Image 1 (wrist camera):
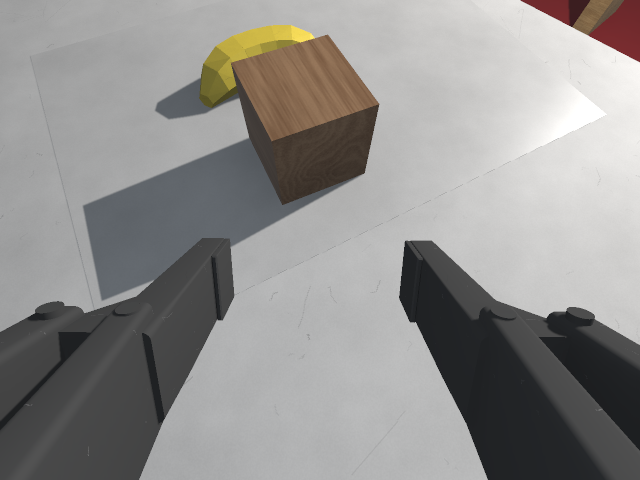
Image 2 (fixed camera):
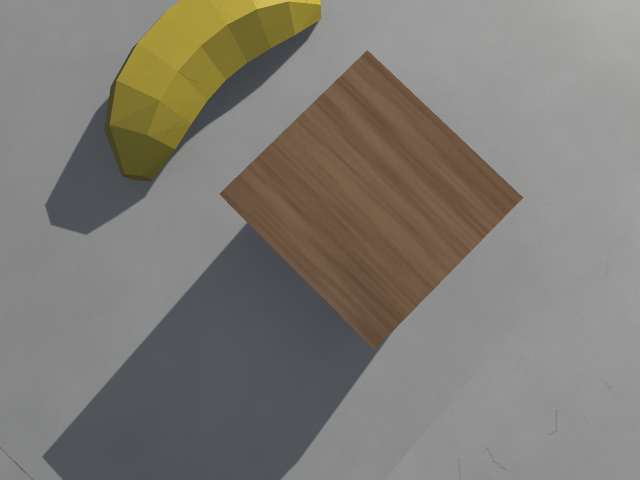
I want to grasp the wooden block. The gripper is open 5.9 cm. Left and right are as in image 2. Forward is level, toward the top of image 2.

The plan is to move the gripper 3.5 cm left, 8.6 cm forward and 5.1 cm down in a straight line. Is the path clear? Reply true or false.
false
